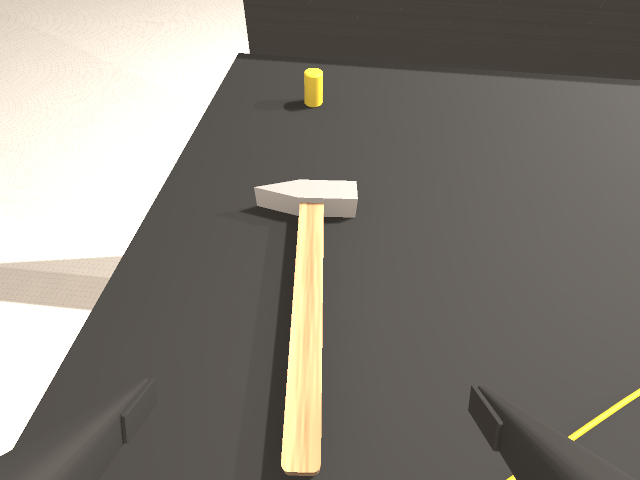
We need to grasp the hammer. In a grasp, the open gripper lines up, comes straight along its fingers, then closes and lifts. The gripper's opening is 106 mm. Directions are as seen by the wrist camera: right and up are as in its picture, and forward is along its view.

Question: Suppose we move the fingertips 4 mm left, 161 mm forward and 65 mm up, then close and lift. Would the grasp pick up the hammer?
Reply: No.

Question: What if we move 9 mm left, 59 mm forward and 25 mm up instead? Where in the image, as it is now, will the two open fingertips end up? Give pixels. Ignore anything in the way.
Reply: (194, 290) and (402, 295)

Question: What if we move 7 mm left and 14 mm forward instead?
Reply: (154, 374) and (433, 380)

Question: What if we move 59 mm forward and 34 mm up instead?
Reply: (211, 273) and (419, 278)

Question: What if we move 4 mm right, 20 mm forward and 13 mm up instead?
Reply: (190, 337) and (458, 343)
